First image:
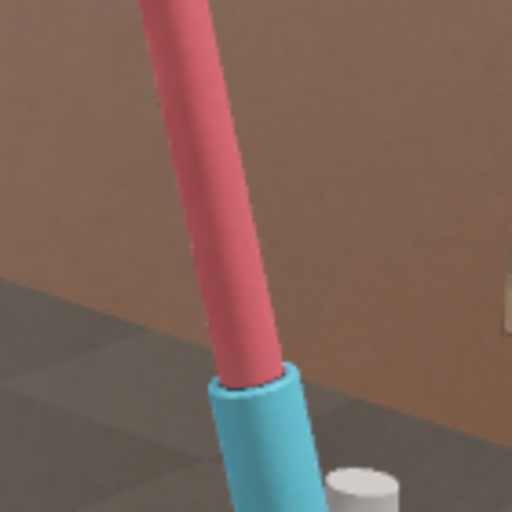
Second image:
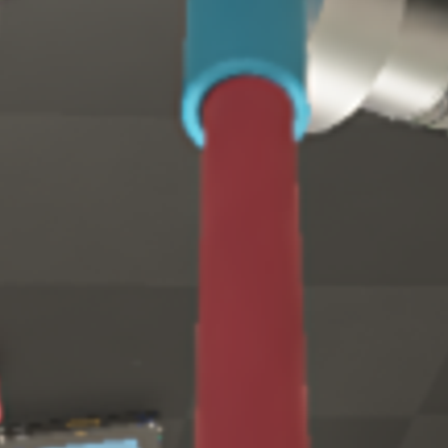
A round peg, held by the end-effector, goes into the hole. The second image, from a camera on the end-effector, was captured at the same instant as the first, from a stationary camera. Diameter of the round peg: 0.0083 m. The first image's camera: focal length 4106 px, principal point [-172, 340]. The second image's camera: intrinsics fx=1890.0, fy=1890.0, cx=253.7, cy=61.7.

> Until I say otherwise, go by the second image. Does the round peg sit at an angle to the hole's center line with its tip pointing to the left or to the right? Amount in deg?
0°
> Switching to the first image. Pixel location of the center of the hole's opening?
[252, 377]
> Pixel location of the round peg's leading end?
[251, 374]
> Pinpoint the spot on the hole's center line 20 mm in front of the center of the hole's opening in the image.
[220, 230]
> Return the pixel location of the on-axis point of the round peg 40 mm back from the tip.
[188, 77]
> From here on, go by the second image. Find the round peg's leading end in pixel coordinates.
[248, 113]
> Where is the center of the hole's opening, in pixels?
[246, 113]
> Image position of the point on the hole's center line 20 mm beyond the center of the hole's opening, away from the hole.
[245, 260]
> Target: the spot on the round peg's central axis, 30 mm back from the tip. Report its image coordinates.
[250, 346]
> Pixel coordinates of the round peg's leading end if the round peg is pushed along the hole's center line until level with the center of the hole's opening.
[248, 112]
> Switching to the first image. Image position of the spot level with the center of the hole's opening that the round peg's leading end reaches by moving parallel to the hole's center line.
[252, 376]
